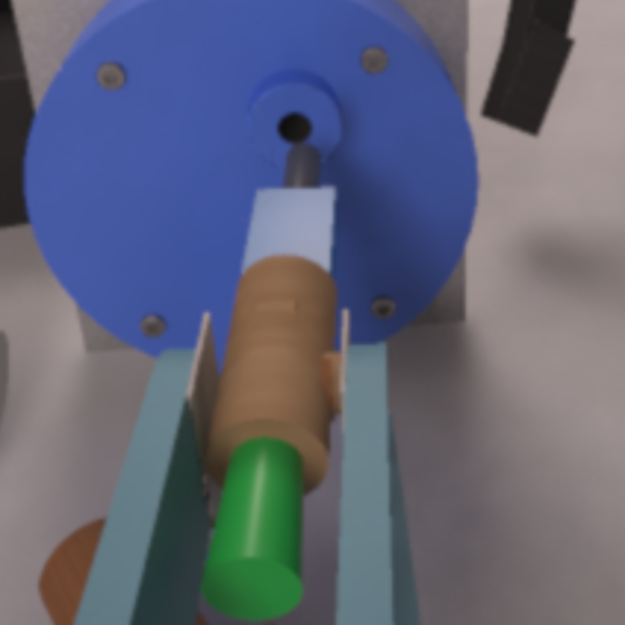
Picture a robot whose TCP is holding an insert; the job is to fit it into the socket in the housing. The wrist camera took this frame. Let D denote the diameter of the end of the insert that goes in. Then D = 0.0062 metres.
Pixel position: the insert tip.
(303, 156)
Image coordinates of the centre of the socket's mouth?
(294, 128)
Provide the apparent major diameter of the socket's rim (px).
34
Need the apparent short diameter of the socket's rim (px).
31
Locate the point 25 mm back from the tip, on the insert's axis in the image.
(294, 238)
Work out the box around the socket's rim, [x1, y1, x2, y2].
[277, 112, 311, 143]
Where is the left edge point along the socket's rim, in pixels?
(277, 128)
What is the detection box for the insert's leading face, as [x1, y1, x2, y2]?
[286, 142, 321, 171]
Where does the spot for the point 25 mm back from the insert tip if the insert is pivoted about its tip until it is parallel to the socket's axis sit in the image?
(306, 226)
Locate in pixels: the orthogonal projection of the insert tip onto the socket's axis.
(295, 148)
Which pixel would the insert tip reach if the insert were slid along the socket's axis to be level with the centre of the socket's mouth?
(303, 136)
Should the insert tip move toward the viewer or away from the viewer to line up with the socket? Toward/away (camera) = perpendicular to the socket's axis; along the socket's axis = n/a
Toward
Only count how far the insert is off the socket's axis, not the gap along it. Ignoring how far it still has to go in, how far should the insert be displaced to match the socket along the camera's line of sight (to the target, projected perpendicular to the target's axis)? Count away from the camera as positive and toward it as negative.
-1.7 mm
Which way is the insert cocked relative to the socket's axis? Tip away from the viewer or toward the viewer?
Toward
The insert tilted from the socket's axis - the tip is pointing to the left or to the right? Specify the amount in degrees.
5° right
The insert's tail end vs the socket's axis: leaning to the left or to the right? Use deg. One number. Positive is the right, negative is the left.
-5
